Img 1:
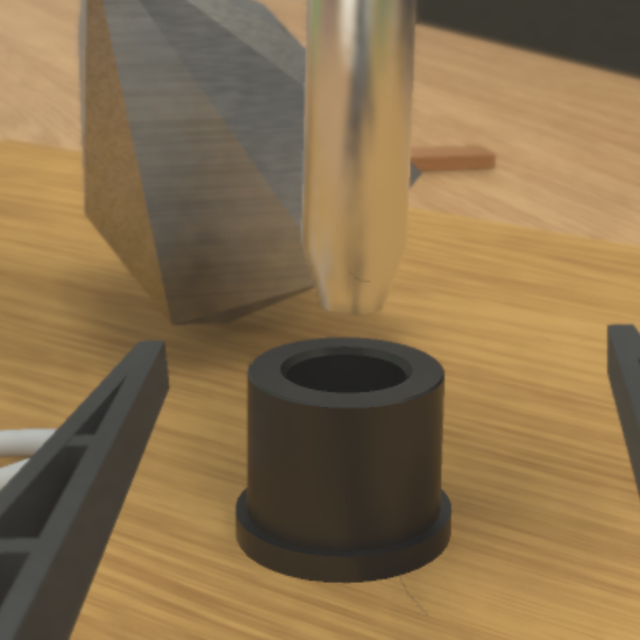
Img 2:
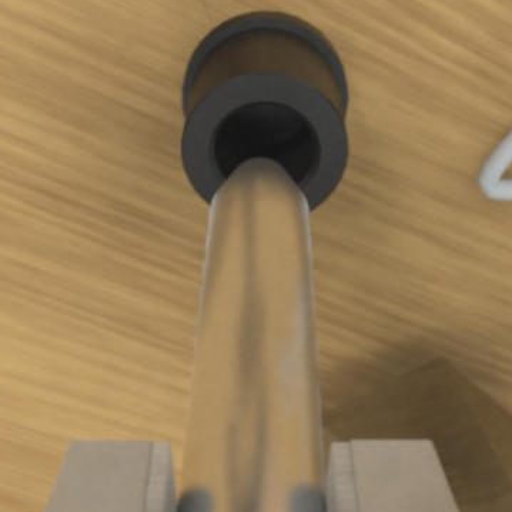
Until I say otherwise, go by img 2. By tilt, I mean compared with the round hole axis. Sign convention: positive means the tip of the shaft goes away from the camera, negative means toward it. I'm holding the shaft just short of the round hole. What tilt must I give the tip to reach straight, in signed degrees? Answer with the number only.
3

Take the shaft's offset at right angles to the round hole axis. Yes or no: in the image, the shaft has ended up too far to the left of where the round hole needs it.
Yes

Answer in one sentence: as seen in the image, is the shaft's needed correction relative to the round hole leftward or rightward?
Its needed correction is rightward.
